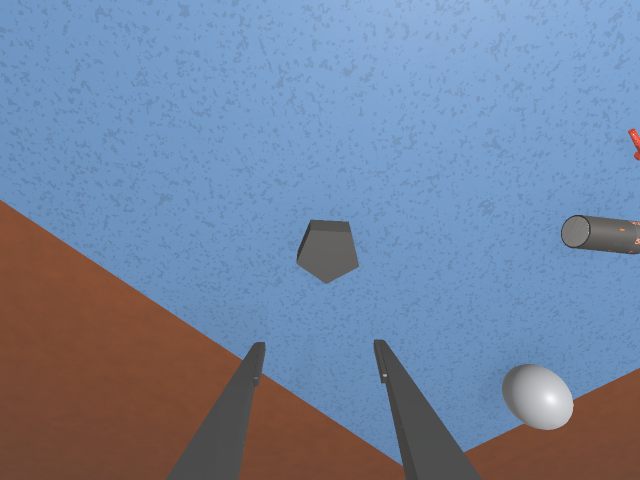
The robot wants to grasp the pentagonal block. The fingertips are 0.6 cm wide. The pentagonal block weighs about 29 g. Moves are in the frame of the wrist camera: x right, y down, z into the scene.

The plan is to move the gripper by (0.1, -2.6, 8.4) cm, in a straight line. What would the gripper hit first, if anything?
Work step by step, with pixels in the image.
Path of the gripper's tip: (319, 344) to (320, 274)
Height above the table: 10.9 cm to 2.2 cm
Nothing is in the way.
Answer: Nothing

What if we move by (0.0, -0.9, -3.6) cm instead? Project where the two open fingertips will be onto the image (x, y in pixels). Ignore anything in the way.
(249, 353) and (389, 350)

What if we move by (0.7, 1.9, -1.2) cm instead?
(276, 394) and (392, 392)

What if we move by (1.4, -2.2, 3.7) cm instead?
(298, 290) and (386, 289)

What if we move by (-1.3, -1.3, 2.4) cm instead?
(249, 309) and (343, 307)
